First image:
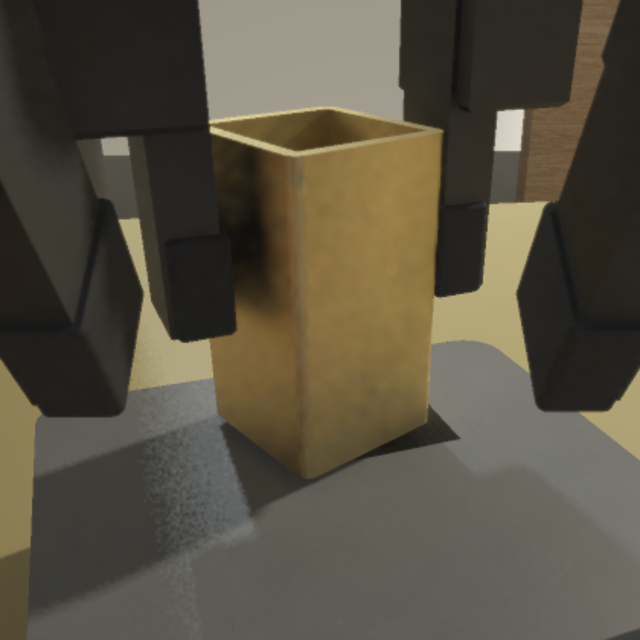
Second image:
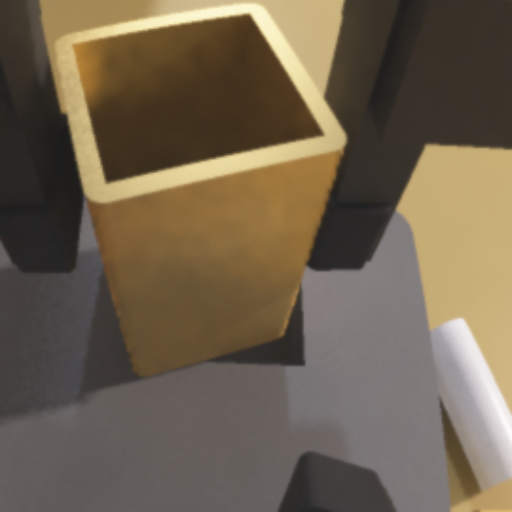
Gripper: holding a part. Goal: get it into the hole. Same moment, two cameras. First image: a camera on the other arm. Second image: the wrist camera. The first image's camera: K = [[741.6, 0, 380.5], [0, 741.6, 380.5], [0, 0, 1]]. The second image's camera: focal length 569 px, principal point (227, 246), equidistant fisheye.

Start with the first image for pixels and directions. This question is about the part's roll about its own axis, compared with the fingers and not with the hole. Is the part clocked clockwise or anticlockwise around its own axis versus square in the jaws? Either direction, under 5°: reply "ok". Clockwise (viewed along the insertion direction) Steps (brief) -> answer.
Across its bottom, its midline runs from (255, 443) to (379, 390)
Square in the fingers, that would run from (246, 433) to (391, 399)
So it's rolled about 16° anticlockwise
Answer: anticlockwise
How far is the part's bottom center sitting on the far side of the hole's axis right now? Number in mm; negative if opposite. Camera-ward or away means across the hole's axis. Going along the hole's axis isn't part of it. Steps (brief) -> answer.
The first image: bottom at (321, 415), hole at (354, 414)
The second image: bottom at (190, 290), hole at (225, 291)
Let g be the gap along the axis, d the offset away from the first image's camera, and s the offset to the right in the first image
s ≈ -6.4 mm
In the first image it looks -0.1 mm out along the axis: 0.87 g + 0.49 d + 0.01 s = -0.1
In the second image it looks -0.6 mm out along the axis: 0.5 g + 0.84 d - 0.21 s = -0.6
Solving: g = 1.9 mm, d = -3.4 mm
Answer: -3.4
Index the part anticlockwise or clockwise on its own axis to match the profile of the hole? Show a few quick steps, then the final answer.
Across its bottom, its midline runs from (255, 443) to (379, 390)
Matched to the hole, that would run from (244, 430) to (393, 401)
So it's rolled about 20° anticlockwise
Answer: clockwise
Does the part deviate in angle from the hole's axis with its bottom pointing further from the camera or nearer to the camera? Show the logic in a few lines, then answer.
Bottom at (321, 415)
50 mm back along its center line: (314, 149)
If it were straight, that would be at (314, 146)
The difference has a component of 2.1 px nearer to the camera
At about 1.1 px/mm, that's 2.1 / 1.1 = 1.9 mm
Its upper end leans asin(1.9 / 50) = 2° that way, so its bottom points further from the camera
Answer: further
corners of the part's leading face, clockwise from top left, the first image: (212, 410), (334, 364), (432, 420), (305, 482)
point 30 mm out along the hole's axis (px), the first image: (353, 269)
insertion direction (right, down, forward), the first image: [-0.01, 0.89, 0.45]
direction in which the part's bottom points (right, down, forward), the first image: [-0.02, 0.87, 0.49]
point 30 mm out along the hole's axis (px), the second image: (236, 197)
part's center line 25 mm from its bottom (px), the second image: (189, 217)
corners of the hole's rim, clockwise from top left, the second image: (156, 224), (299, 233), (305, 366), (140, 358)
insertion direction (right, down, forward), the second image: [-0.06, 0.56, 0.83]
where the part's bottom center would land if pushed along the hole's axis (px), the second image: (190, 294)
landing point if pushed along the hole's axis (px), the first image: (322, 423)
